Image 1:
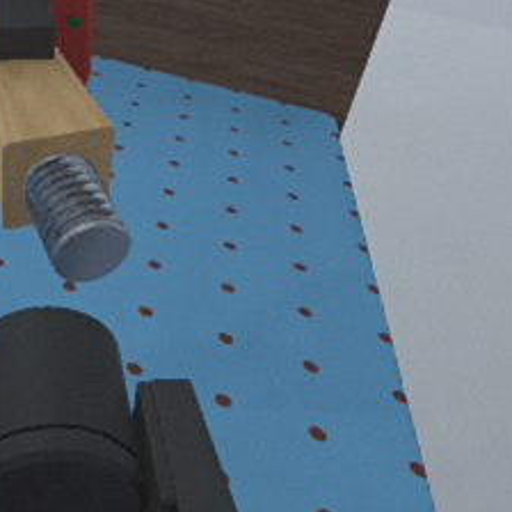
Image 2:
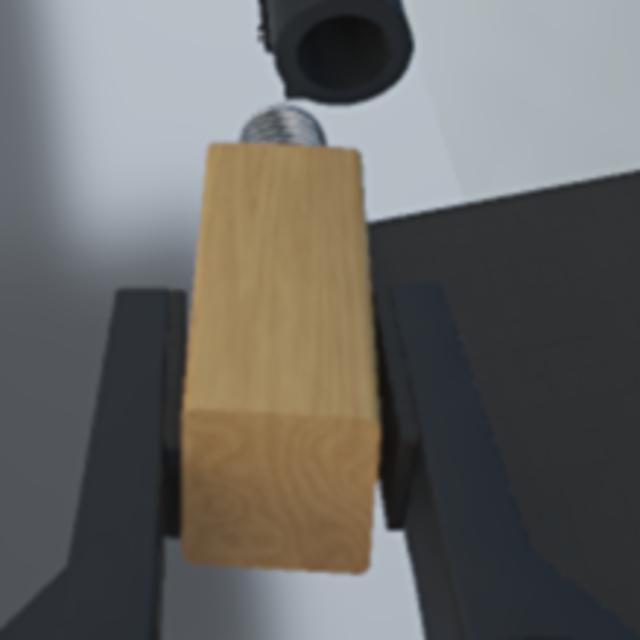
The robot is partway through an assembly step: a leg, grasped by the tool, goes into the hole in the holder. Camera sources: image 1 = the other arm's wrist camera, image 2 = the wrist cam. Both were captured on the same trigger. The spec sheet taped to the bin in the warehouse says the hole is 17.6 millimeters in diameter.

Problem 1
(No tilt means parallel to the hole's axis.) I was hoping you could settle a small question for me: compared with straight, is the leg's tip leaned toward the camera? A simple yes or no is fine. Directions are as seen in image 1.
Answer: No

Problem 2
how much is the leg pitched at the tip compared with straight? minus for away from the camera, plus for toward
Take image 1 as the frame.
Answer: -7°

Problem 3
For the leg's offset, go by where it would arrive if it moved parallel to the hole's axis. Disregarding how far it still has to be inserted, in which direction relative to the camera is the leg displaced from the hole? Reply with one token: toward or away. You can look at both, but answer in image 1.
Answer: toward

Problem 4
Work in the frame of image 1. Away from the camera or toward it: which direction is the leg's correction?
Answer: Away from the camera.

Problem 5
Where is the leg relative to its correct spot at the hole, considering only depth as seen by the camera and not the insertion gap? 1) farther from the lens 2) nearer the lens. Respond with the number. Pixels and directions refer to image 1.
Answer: 2

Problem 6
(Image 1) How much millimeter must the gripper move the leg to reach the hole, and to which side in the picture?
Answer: 10.7 mm to the left

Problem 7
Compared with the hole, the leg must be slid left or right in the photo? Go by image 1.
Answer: Left

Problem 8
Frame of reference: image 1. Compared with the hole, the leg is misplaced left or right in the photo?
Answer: Right

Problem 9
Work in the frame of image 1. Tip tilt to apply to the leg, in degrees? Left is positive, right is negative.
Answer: +13°

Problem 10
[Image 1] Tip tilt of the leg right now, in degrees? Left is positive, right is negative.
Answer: -13°
